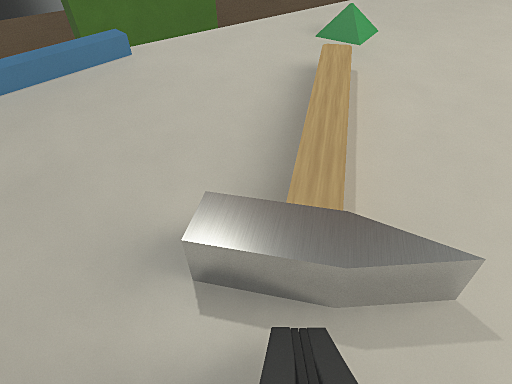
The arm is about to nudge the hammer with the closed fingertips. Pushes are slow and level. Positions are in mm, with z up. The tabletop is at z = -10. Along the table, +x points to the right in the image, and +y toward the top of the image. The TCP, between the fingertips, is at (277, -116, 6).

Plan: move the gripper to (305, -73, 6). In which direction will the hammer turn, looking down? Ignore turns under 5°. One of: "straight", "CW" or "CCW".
CCW

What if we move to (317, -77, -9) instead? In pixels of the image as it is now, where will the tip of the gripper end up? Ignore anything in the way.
(380, 265)

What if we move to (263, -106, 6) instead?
(255, 314)

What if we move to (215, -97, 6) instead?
(124, 291)

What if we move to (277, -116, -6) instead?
(296, 357)

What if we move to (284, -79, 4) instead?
(306, 251)
